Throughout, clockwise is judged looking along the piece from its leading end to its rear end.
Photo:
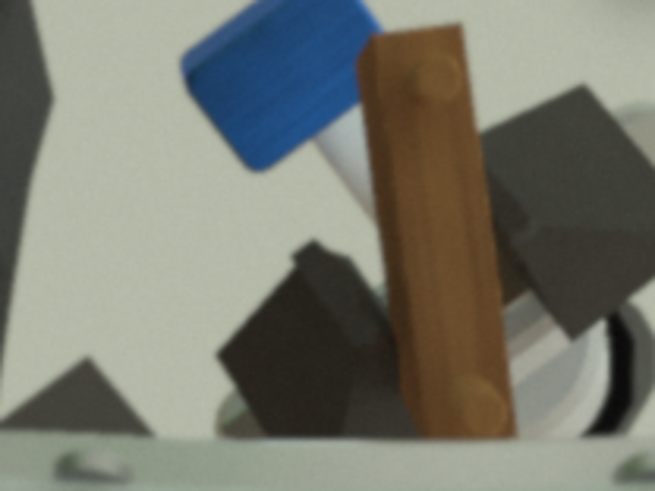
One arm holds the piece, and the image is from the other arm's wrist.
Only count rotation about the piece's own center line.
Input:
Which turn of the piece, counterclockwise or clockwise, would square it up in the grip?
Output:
counterclockwise
